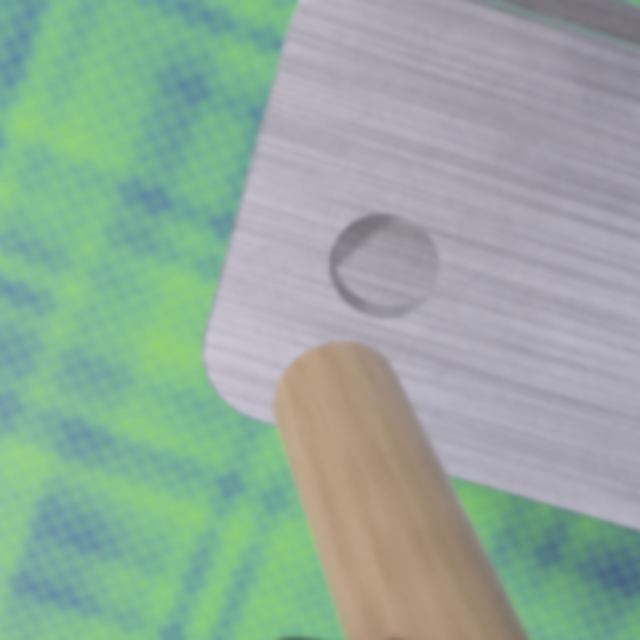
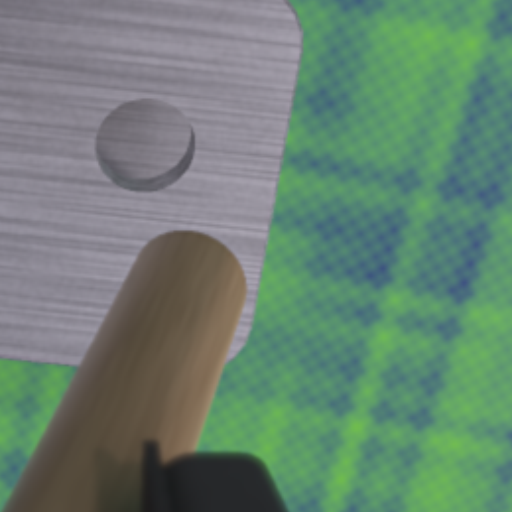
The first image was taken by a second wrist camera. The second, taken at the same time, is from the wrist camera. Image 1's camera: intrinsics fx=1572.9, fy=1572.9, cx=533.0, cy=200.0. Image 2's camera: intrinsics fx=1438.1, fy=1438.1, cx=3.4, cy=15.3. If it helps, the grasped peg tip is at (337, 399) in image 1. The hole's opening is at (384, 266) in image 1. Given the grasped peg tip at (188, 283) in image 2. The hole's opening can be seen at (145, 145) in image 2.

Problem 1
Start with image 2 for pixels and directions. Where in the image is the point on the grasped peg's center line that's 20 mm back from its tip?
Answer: (138, 400)

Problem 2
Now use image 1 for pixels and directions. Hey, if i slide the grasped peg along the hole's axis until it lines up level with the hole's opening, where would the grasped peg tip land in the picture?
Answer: (377, 265)

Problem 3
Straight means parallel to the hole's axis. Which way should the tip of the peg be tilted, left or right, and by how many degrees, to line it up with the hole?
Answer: Right, 18 degrees

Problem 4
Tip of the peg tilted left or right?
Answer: Left

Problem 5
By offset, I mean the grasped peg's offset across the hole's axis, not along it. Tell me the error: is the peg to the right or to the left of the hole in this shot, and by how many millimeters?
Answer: To the left, 0.7 millimeters

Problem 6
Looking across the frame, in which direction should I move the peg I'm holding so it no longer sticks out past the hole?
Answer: To the right.

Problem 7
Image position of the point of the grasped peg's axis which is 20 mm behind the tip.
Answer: (392, 535)

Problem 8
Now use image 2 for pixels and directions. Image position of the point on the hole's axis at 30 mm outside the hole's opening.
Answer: (177, 271)

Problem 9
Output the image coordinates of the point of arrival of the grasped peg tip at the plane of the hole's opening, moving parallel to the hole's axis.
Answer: (151, 145)
